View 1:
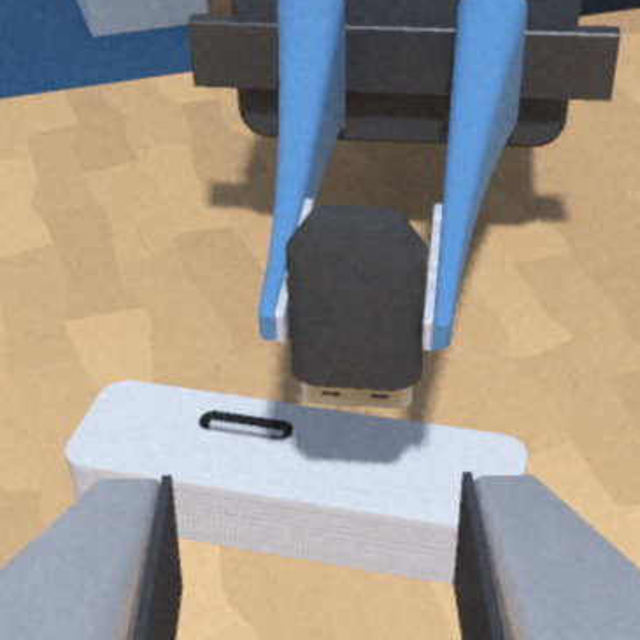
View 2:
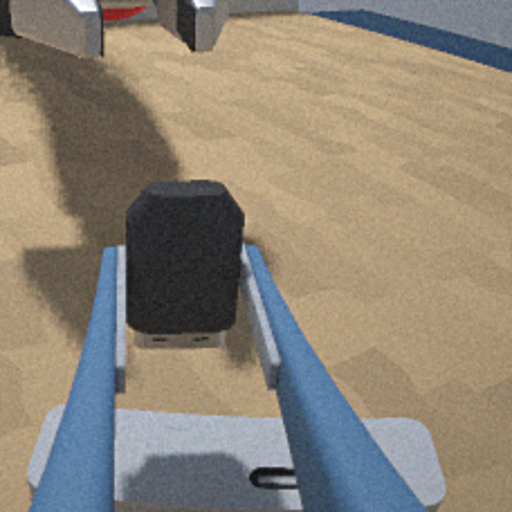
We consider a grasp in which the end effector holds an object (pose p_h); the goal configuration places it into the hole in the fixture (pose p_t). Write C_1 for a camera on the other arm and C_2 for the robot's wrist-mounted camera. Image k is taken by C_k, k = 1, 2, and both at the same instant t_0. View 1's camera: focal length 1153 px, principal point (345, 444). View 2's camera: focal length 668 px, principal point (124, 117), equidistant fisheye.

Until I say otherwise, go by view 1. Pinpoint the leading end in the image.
(356, 397)
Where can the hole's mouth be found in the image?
(246, 425)
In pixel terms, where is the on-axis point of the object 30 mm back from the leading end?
(356, 261)
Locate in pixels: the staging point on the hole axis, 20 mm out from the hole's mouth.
(239, 351)
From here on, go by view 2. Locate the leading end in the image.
(179, 341)
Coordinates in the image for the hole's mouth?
(295, 478)
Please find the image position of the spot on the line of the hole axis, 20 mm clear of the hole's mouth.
(309, 418)
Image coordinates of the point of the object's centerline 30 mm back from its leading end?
(184, 225)
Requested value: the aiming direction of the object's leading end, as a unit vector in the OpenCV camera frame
[0.00, 0.95, 0.32]
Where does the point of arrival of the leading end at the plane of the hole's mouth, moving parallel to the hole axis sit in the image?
(174, 422)
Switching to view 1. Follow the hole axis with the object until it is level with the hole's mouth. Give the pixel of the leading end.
(357, 498)
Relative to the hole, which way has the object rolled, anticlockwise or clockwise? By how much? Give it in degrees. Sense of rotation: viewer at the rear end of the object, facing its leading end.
Anticlockwise, 8°
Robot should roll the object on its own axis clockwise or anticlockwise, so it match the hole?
clockwise
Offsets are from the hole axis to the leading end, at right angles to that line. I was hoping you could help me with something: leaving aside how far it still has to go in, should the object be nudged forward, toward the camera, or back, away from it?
back
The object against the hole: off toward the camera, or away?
toward the camera
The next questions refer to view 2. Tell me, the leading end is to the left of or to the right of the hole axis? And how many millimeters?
Left, 30.7 mm
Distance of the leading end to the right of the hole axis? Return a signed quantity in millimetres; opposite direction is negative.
-30.7
